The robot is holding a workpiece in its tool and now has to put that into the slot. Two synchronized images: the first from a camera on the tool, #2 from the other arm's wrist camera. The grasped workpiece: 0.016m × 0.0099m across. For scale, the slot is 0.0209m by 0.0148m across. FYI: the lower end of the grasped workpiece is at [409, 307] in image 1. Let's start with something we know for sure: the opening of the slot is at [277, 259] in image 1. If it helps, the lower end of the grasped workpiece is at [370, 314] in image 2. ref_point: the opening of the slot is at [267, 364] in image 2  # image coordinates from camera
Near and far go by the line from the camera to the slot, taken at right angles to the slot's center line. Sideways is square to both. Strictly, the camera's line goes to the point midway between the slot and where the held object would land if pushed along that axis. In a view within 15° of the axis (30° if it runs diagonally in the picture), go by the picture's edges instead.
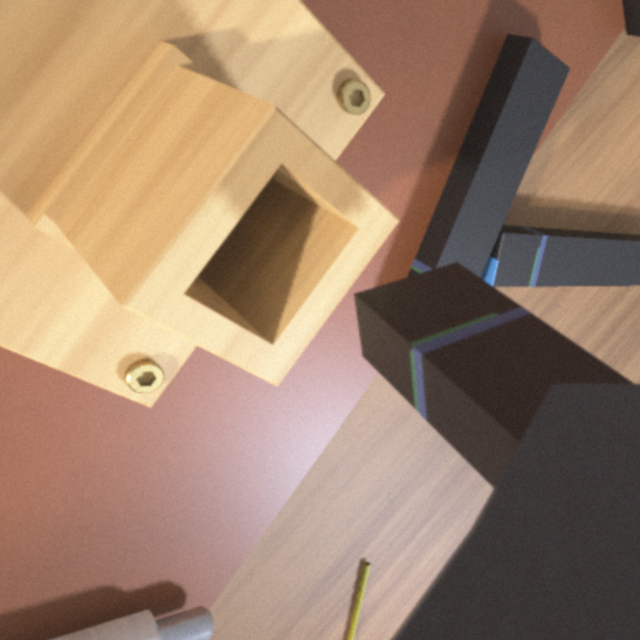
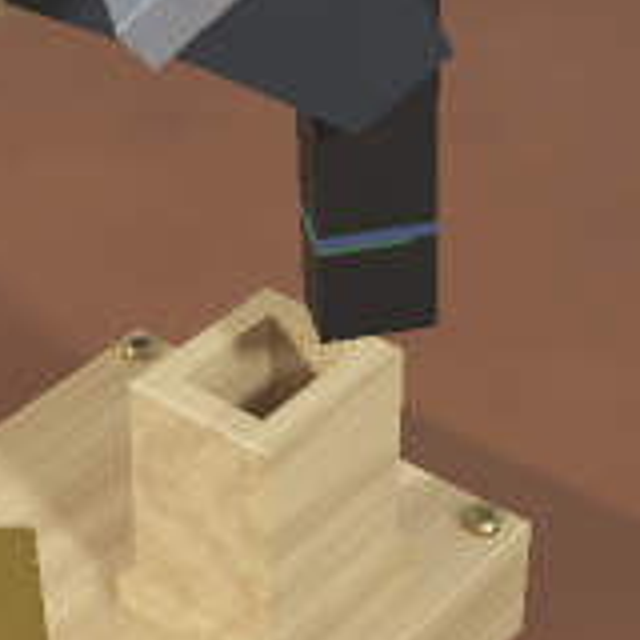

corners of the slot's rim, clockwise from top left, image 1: [281, 163], [359, 228], [272, 345], [183, 294]
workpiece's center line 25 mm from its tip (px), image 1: [516, 396]
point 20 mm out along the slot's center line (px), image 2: [267, 245]
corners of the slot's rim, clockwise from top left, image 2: [179, 378], [270, 312], [353, 350], [262, 421]
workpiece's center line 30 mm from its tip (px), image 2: [366, 129]
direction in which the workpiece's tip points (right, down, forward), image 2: [0.10, 0.85, 0.52]
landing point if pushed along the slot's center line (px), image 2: [367, 385]
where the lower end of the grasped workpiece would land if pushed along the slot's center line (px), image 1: [366, 279]
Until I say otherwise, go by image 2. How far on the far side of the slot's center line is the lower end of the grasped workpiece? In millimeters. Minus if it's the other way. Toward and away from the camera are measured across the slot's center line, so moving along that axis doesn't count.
-4
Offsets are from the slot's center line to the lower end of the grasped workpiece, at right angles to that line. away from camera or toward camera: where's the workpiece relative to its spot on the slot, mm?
toward camera, 4 mm
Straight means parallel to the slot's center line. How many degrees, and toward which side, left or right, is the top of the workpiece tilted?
3 degrees, left
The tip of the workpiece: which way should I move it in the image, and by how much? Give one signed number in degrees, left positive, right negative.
3°
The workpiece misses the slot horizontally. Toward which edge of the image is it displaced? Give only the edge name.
right
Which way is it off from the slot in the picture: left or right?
Right
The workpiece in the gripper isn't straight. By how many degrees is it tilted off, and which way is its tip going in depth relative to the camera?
3°, tip away from the camera
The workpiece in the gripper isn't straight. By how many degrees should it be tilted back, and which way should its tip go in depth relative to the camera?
3°, tip toward the camera
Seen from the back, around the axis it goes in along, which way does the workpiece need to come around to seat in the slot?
Counterclockwise
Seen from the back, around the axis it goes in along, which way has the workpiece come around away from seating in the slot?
Clockwise
